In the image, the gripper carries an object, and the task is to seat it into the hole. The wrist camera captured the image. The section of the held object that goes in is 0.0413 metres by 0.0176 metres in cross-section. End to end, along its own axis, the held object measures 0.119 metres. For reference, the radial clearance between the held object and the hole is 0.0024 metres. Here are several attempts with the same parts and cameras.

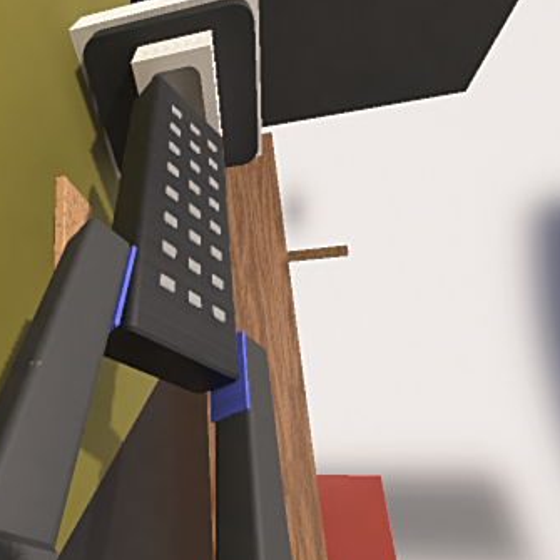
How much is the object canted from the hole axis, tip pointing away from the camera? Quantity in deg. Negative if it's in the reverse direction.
-8

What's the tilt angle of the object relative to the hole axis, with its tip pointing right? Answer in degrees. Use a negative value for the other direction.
-3

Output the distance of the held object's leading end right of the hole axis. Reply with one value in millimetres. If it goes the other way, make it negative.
-1

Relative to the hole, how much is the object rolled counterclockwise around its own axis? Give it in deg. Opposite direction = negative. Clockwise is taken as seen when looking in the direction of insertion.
35

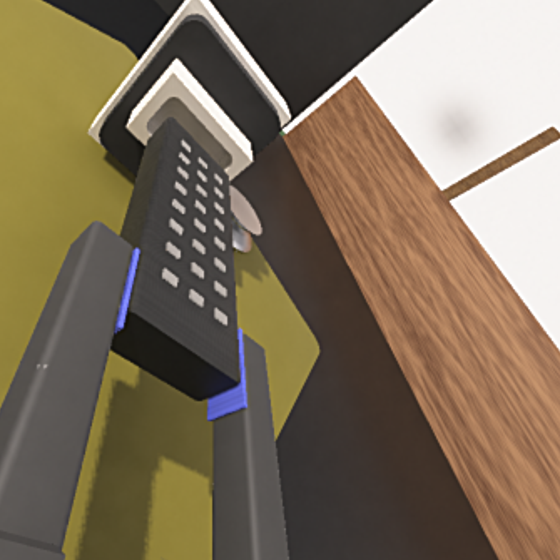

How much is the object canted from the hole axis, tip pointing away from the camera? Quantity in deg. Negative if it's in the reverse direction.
0

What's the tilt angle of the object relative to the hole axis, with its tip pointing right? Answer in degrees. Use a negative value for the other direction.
0

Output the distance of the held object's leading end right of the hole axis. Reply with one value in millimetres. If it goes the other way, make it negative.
0

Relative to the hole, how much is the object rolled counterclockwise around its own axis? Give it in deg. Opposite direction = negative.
0

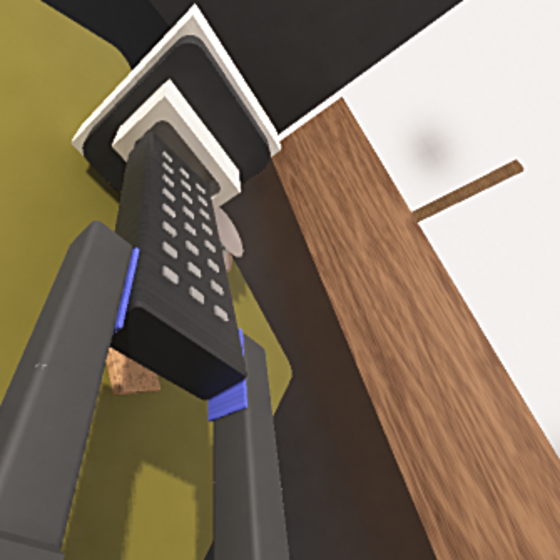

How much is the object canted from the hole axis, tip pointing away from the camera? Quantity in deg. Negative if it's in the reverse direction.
4

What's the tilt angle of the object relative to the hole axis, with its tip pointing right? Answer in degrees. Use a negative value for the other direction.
-5

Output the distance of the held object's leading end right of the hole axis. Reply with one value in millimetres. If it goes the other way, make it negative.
-4

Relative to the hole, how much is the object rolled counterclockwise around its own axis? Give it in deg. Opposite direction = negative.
5

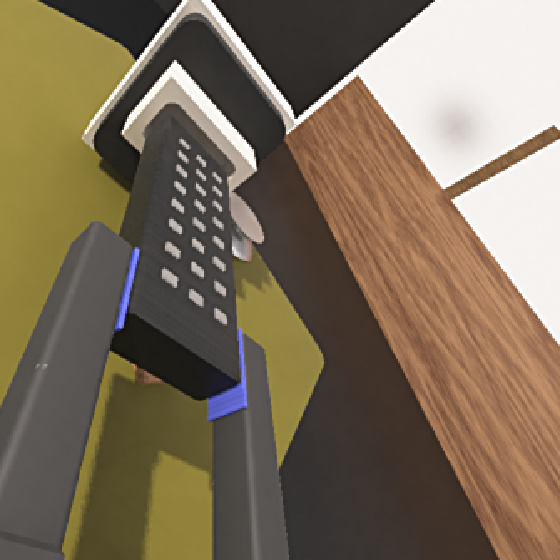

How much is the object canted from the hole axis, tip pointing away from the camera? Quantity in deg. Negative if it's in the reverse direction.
0

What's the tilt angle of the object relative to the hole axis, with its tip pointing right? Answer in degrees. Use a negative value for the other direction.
0

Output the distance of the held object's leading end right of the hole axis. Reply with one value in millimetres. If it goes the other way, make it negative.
-1

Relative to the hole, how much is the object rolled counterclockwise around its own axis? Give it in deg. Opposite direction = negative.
0
